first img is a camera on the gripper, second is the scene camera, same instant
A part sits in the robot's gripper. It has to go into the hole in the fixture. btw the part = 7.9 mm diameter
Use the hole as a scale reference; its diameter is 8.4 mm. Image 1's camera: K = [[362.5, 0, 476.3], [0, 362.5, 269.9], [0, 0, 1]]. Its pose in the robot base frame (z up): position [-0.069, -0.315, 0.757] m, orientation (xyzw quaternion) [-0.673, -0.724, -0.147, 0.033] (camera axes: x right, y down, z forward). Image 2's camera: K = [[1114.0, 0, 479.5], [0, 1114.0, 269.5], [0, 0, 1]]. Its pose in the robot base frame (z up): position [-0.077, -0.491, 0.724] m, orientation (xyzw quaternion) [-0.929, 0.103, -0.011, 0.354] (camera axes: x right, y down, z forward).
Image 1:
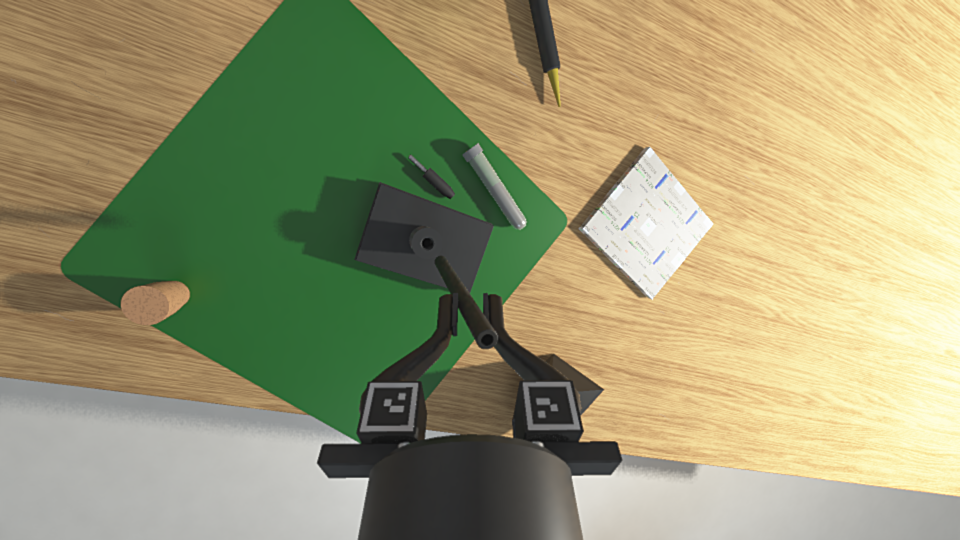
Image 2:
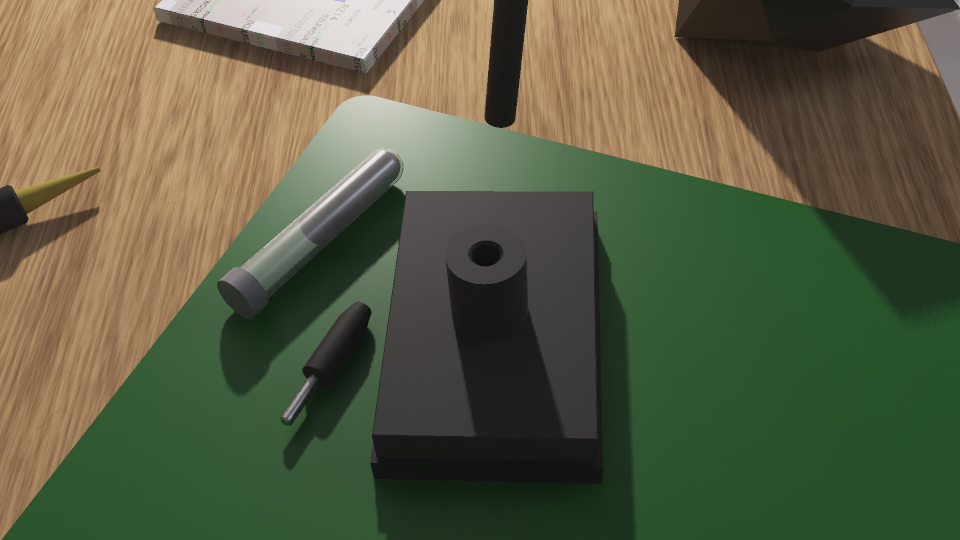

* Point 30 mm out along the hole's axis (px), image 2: [480, 176]
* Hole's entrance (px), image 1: [427, 243]
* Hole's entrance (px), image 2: [485, 253]
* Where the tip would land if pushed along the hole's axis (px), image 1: [431, 252]
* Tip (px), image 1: [440, 261]
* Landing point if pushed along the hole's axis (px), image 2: [505, 240]
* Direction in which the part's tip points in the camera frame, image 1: [-0.25, -0.29, 0.93]
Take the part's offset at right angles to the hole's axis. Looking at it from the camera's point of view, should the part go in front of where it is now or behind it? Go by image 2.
front
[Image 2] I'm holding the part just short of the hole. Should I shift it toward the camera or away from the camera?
I should shift it toward the camera.
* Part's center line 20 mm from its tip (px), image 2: [506, 52]
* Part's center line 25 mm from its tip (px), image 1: [447, 273]
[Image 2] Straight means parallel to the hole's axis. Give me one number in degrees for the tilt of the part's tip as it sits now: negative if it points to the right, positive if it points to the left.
+7°
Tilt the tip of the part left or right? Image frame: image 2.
Right
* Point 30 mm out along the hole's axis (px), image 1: [432, 248]
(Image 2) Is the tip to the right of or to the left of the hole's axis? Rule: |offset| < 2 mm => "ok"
Right
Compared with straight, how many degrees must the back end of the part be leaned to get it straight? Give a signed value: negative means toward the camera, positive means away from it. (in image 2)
-2°
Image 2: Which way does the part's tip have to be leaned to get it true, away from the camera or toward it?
Away
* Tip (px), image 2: [499, 117]
